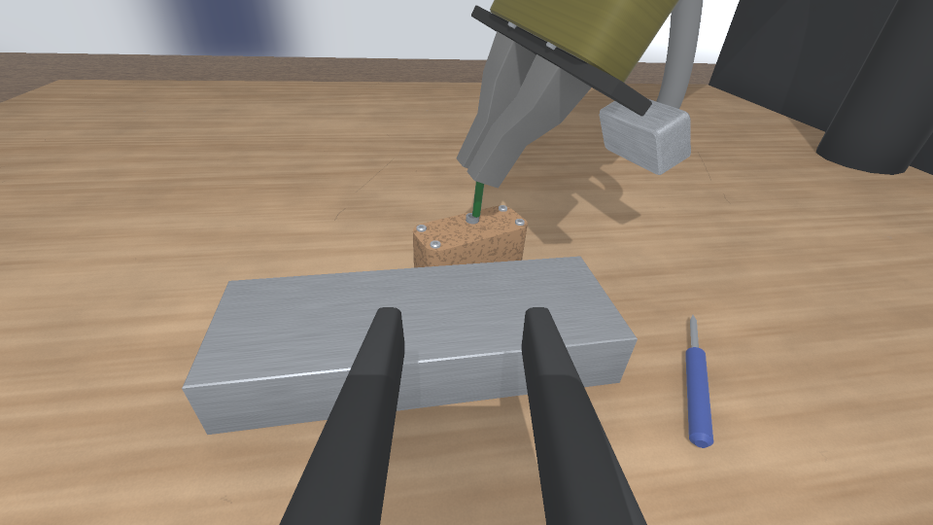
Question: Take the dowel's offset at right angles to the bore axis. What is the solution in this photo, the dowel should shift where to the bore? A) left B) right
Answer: A
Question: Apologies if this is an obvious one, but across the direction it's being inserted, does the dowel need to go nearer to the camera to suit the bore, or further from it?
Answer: further
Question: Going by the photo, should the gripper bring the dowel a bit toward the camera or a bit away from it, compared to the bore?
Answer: A bit away from the camera, 1.8 mm.
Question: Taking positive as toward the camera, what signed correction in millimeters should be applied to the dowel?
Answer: -1.8 mm
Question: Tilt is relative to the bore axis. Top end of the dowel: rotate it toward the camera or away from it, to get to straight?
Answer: Away
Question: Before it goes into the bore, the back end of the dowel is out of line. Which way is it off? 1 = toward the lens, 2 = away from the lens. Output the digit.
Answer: 1
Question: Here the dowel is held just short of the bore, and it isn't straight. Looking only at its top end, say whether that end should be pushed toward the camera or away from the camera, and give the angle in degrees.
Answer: Away from the camera, 5°
